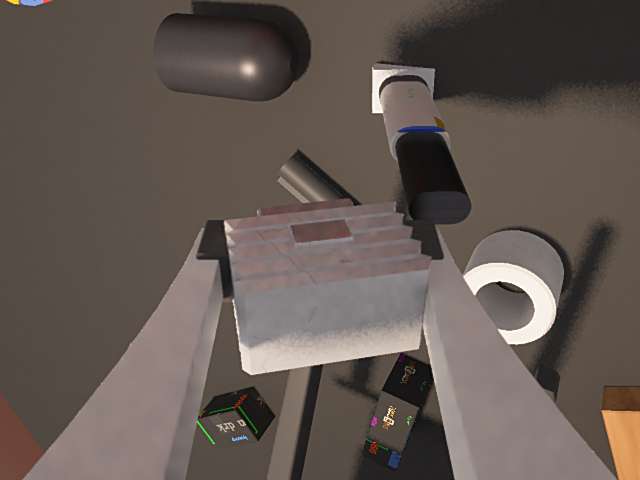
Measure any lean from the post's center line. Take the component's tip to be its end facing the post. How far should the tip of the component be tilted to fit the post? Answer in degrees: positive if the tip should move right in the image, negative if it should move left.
+13°

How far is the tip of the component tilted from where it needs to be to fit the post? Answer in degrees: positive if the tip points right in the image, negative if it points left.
-13°

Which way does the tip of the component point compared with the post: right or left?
Left

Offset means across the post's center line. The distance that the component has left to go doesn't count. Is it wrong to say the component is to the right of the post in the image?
Yes

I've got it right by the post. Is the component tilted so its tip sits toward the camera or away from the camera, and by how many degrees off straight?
Tip toward the camera, 4°

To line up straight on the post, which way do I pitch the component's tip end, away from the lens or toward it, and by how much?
Away from the lens, 4°
